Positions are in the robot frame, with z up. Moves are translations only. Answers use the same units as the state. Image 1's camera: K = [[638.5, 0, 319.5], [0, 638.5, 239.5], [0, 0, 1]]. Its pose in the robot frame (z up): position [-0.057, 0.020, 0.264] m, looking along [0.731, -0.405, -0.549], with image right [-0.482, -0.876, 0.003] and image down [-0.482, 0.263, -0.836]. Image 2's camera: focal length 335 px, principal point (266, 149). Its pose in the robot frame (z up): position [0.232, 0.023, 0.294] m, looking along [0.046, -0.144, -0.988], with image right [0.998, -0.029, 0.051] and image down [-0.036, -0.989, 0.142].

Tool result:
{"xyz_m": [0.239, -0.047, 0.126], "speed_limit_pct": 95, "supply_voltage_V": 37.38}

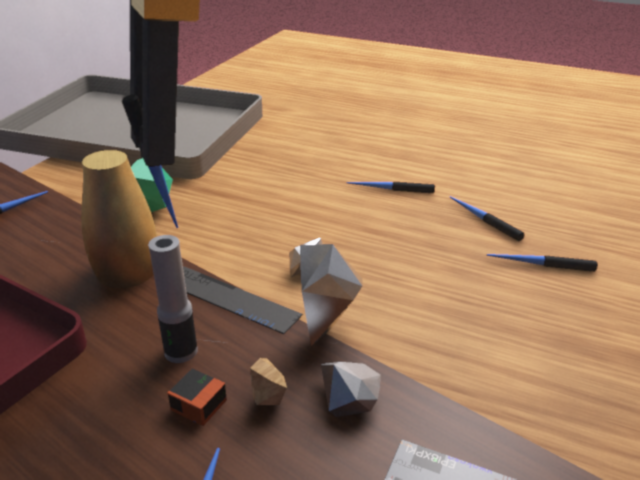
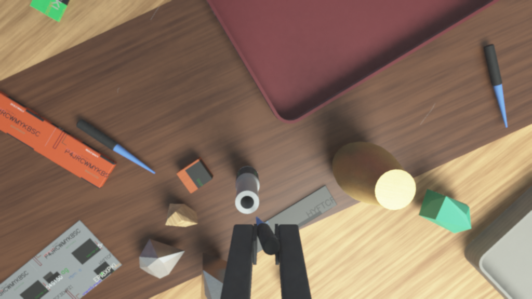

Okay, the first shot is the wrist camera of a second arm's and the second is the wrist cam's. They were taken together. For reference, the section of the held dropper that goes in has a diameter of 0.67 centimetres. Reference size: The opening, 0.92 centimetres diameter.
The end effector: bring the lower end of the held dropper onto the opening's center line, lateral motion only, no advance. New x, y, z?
[0.233, -0.037, 0.126]
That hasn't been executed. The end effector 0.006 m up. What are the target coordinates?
[0.239, -0.047, 0.132]
